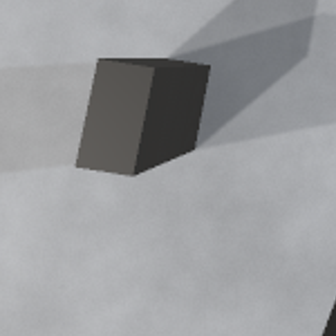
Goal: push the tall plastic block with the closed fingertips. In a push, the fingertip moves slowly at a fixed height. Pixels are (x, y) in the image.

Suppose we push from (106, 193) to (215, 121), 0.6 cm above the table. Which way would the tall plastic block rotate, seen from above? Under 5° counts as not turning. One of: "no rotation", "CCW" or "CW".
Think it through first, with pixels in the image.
In the image, it goes mostly right.
The center of mass is at (151, 109). Projected to the push's height, it's at (176, 104).
The push's line passes below the center of mass.
Pushing right, below the center of mass, turns it counterclockwise.
Answer: CCW
